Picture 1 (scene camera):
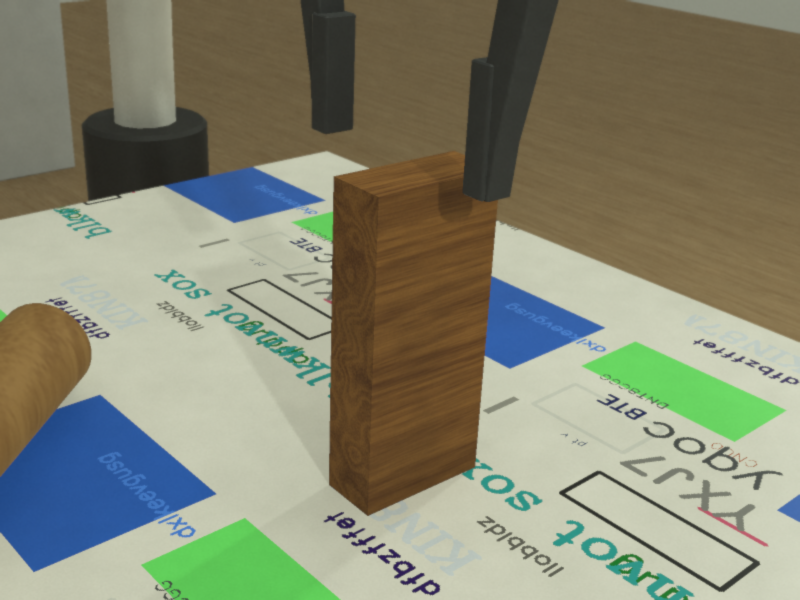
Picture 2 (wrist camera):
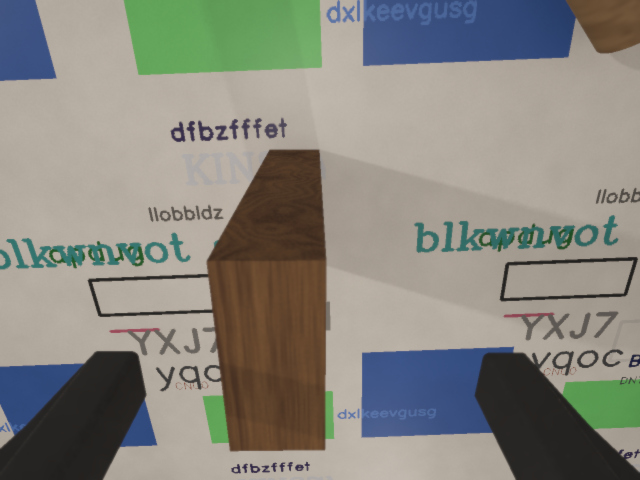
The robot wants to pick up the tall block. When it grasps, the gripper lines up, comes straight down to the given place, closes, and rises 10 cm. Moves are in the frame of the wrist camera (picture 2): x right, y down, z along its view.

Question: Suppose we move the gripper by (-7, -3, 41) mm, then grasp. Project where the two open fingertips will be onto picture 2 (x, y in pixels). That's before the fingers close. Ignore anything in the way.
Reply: (178, 321) and (408, 323)

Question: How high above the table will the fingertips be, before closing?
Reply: 87 mm

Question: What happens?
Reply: It's held firmly, and lifts cleanly.
